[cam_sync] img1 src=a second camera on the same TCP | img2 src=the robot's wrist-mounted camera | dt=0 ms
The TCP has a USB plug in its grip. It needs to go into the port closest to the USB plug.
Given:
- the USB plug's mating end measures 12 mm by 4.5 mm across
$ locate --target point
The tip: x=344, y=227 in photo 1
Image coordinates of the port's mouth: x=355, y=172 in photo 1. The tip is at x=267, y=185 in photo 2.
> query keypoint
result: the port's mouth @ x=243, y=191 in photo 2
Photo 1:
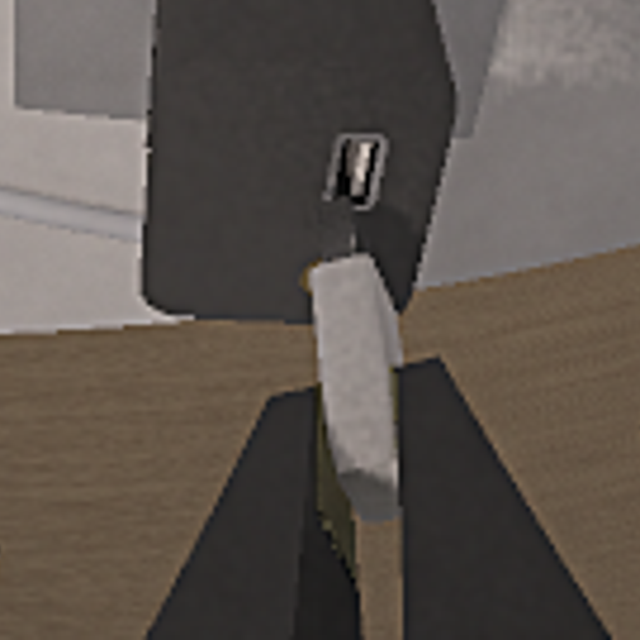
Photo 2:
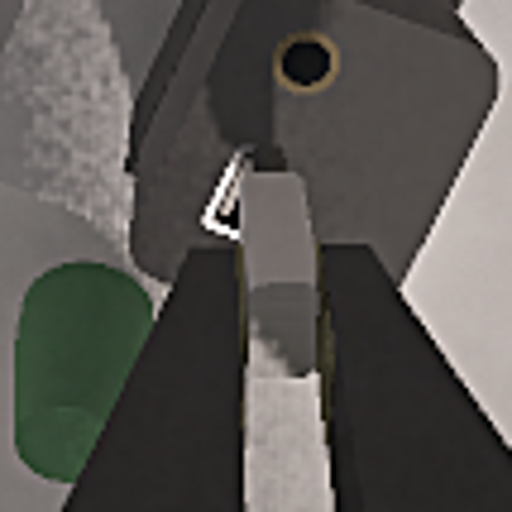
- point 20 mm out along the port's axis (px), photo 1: x=369, y=278
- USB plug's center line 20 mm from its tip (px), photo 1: x=359, y=337
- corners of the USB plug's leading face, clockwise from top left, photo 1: x=315, y=202, x=348, y=193, x=372, y=250, x=340, y=259
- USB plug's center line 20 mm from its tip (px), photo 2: x=273, y=243
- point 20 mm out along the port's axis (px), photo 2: x=248, y=248
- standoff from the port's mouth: 6.3 mm
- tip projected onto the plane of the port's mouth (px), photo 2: x=265, y=169
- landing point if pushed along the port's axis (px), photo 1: x=340, y=195
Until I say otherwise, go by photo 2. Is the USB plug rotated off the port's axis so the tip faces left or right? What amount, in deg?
1 deg right
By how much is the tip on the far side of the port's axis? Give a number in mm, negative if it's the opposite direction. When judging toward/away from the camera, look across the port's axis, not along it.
-3.2
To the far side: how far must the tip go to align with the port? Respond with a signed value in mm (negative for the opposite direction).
3.2
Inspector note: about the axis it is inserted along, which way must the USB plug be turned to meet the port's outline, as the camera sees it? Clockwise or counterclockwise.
clockwise
